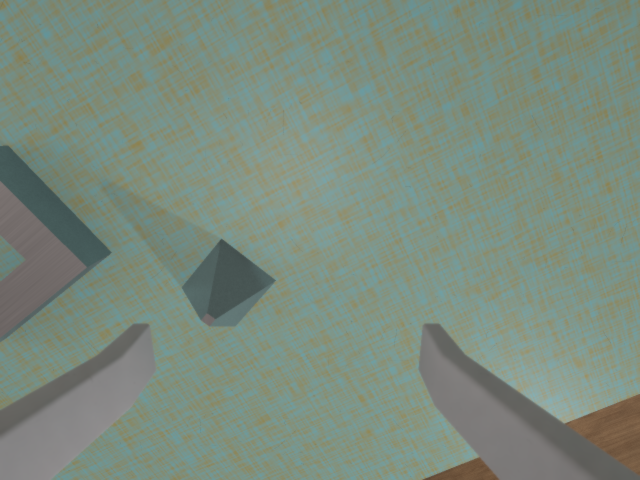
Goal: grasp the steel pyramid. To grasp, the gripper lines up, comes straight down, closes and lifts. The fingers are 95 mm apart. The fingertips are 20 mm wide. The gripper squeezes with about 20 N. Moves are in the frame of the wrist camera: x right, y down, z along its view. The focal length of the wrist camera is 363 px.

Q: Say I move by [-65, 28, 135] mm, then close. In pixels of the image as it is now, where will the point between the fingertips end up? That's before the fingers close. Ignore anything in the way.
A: [214, 330]

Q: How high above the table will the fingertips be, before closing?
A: 36 mm

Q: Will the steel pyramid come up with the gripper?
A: No
